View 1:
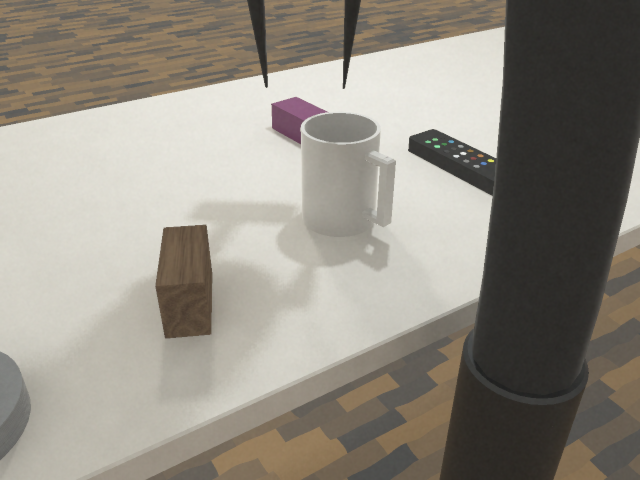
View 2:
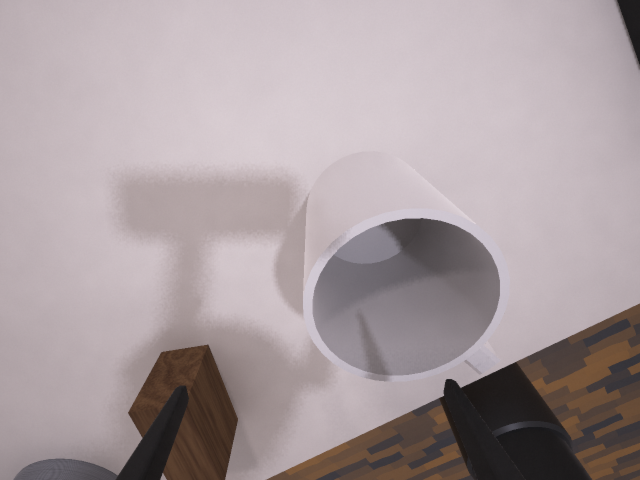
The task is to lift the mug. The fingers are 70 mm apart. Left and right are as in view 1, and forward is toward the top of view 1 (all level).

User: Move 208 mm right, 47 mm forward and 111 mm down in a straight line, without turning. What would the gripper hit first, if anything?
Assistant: The mug
